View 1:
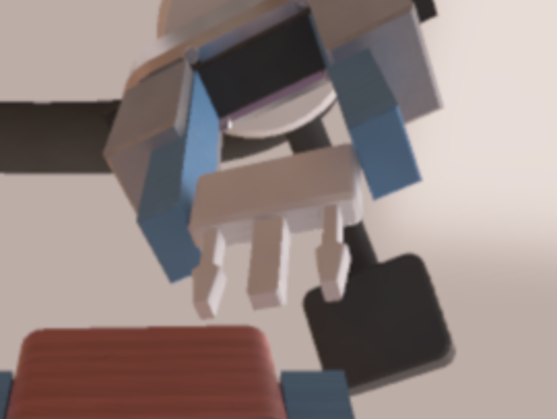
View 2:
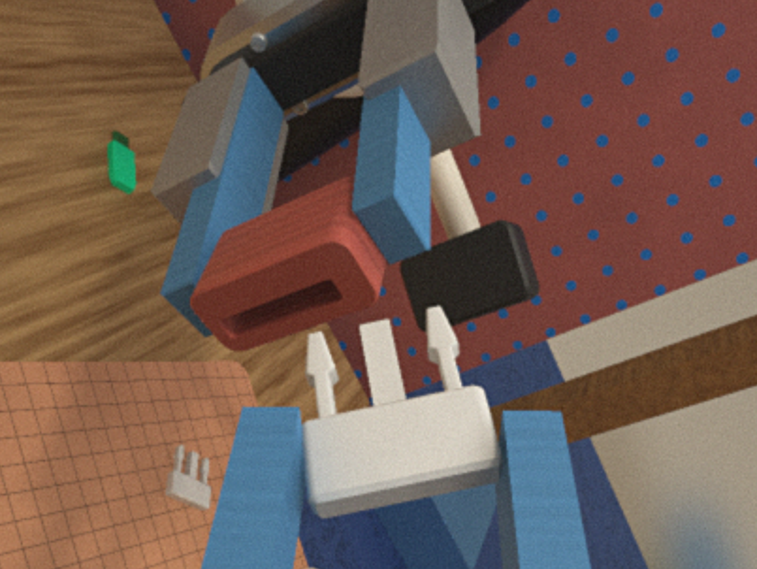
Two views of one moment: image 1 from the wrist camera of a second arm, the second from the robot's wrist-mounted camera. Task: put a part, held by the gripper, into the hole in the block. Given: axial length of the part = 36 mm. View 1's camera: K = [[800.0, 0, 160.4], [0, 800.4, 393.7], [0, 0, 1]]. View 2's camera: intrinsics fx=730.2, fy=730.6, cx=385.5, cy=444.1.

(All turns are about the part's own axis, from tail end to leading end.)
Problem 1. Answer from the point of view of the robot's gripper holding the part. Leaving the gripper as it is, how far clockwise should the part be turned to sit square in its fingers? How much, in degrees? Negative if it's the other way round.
+7
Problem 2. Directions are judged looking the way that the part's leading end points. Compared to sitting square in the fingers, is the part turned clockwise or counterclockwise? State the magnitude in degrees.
7 deg counterclockwise
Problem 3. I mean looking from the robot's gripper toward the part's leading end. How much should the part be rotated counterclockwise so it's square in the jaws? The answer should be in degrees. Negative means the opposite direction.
-7
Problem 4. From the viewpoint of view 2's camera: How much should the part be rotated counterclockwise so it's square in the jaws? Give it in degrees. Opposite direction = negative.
-7
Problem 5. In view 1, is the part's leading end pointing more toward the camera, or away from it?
Toward
